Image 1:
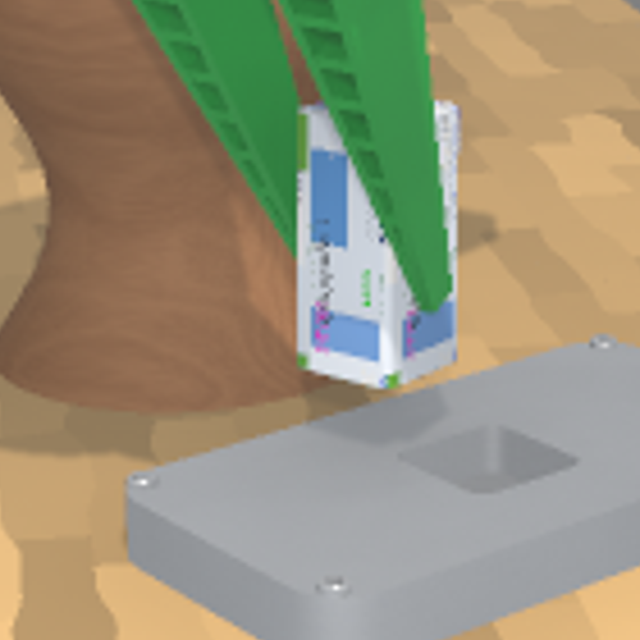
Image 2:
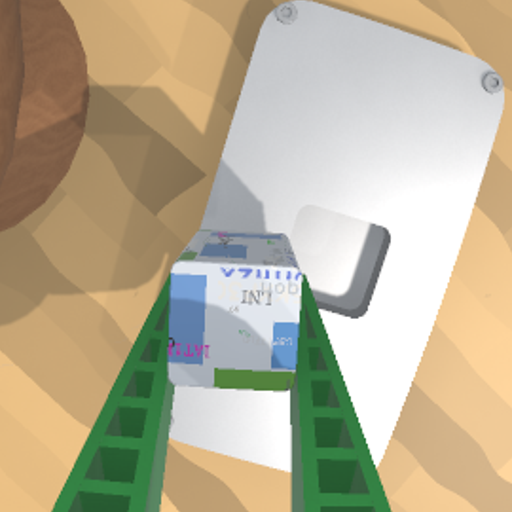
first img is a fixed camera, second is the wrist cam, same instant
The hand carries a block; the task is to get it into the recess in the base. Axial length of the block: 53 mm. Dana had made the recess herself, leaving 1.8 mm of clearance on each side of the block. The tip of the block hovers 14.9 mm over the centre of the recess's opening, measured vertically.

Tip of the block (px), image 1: (377, 363)
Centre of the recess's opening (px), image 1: (488, 458)
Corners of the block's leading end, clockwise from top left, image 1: (293, 367), (366, 337), (460, 360), (388, 391)
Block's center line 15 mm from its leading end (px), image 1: (377, 291)
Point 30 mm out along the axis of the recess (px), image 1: (488, 313)
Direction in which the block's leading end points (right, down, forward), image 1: [0.00, 0.99, 0.16]
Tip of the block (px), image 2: (240, 277)
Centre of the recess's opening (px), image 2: (333, 262)
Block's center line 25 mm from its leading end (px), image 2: (237, 297)
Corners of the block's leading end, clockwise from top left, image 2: (195, 228), (289, 233), (283, 325), (191, 319)
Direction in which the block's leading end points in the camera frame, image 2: [0.02, -0.10, 0.99]
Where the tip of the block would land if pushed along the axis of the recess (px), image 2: (241, 266)
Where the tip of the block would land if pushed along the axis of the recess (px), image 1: (377, 433)
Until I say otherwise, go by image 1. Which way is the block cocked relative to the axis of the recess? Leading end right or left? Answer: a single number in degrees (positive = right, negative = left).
-1
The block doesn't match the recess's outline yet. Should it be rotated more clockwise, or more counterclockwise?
It should be rotated more clockwise.
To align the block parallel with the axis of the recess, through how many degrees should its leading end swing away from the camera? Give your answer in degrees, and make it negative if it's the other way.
2
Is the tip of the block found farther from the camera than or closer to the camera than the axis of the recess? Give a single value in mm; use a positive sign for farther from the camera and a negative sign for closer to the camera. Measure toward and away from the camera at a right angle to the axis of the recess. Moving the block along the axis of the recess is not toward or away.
13
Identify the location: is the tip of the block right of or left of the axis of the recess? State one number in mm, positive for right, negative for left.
-22
